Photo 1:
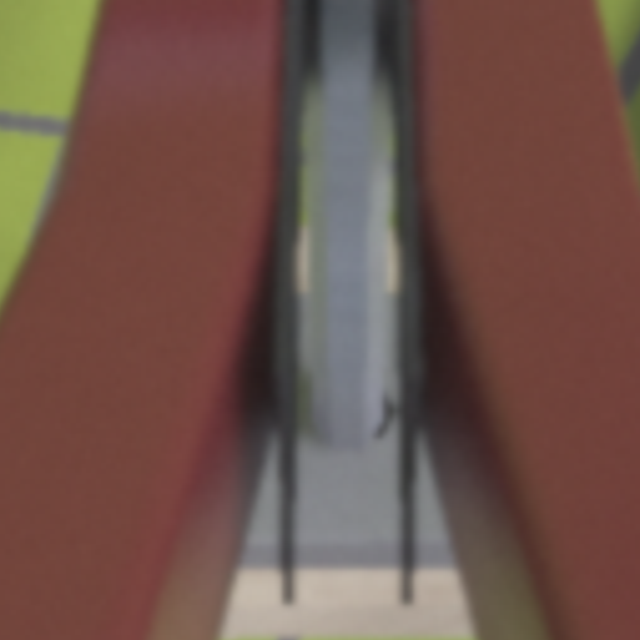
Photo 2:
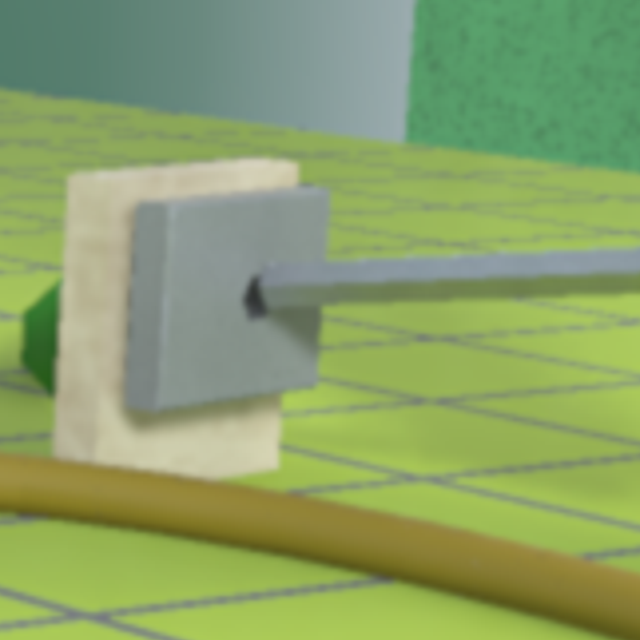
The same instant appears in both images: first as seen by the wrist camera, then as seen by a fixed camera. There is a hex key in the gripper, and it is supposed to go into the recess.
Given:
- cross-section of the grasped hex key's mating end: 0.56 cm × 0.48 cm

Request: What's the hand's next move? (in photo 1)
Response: Tilt the hex key's rear end 3.5° to the right and 8.7° away from the viewer, pivoting on its tip. Twist it 2.2° anticlockwise, as seen from its rear end. Shift the hex key 0.9 mm to the right and 1.6 mm away from the viewer. Then push it straight in.
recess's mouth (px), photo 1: (361,410)
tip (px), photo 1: (347,422)
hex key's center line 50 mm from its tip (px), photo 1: (347,138)
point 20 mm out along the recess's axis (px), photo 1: (385,279)
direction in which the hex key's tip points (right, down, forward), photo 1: [0.00, 0.55, 0.84]
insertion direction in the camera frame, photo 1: [-0.09, 0.65, 0.75]
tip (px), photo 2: (270,285)
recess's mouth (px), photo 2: (258,297)
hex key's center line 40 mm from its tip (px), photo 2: (598,272)
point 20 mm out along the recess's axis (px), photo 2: (407,318)
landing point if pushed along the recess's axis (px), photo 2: (266,284)
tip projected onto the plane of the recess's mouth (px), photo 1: (347,425)
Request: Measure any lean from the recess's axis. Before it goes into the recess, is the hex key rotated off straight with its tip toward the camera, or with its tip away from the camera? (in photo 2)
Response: It's rotated with its tip toward the camera.
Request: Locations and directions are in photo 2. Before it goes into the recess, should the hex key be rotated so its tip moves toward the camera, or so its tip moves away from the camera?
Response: It should be rotated so its tip moves away from the camera.
